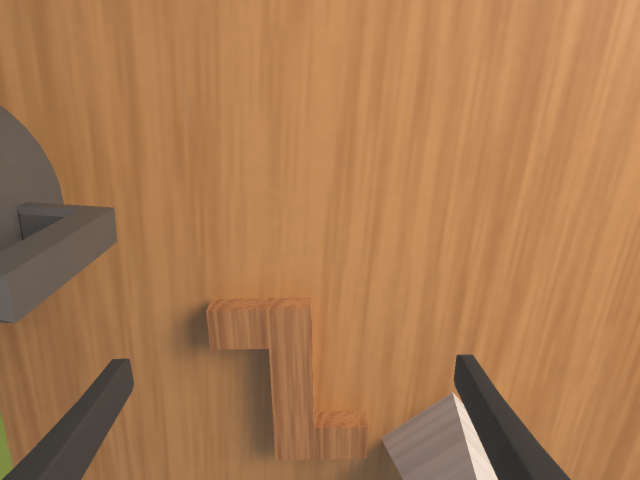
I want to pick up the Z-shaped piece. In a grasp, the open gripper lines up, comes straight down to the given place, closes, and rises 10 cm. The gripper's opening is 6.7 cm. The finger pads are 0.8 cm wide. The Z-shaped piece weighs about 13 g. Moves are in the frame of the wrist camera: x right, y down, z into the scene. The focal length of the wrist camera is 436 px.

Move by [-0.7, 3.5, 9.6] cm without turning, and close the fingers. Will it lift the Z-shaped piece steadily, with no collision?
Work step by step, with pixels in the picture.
Open fingertips: [211, 386] and [368, 383]
Their height above the table: 0.5 cm
Way in: clear.
The fingers overlap it by 0.5 cm from their tips.
Width at the pads: 1.6 cm
Once gripped, the pads press on it head-on.
Weight: about 13 g
Center of mass: [292, 382], 0.1 cm horizontally from the middle of where it's gripped
The pads can hold that.
Answer: Yes

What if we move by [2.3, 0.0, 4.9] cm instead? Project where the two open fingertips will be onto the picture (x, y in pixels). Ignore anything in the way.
[271, 325] and [480, 323]

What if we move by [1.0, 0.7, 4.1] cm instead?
[225, 353] and [447, 350]

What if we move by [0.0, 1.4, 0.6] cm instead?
[144, 424] and [446, 420]

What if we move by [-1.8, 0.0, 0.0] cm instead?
[46, 371] and [370, 367]
